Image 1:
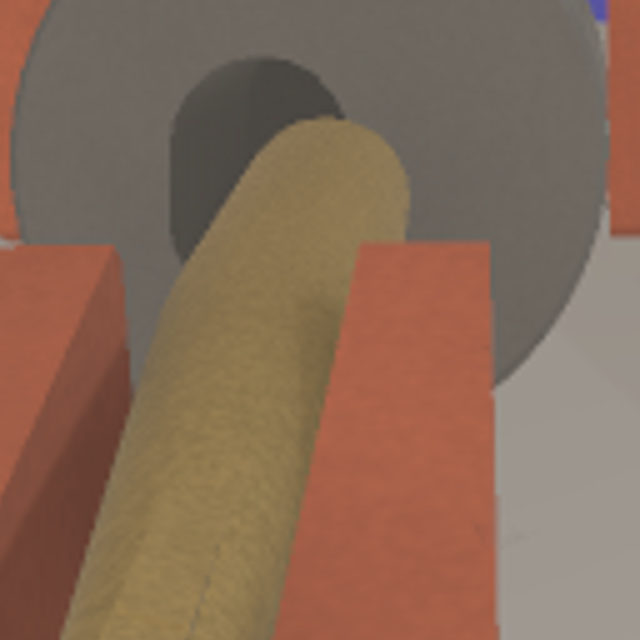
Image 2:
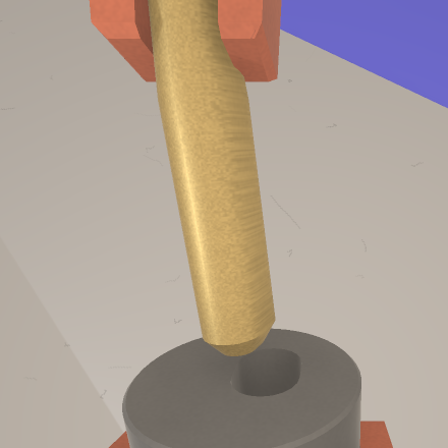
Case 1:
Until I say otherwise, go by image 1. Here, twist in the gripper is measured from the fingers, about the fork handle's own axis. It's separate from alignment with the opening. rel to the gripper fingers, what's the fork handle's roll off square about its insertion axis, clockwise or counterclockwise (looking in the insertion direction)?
clockwise
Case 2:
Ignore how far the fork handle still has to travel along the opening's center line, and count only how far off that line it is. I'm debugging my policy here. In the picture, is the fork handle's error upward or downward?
Downward
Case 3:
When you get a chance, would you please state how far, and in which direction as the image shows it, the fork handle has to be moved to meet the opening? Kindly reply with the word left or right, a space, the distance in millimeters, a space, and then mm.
left 5.1 mm
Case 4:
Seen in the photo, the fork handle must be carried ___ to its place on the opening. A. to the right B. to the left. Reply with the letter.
B
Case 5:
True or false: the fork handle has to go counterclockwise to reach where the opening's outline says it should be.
True.
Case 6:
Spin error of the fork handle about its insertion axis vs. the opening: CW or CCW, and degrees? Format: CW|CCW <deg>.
CW 18
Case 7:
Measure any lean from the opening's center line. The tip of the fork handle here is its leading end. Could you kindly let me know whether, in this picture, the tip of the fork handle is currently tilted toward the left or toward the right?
The tip is tilted toward the left.
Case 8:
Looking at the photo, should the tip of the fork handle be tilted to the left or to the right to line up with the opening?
To the right.
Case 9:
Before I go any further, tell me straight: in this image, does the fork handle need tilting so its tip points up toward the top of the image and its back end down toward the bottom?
No
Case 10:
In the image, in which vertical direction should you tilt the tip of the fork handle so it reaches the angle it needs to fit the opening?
Down
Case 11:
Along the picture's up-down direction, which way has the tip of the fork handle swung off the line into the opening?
Upward
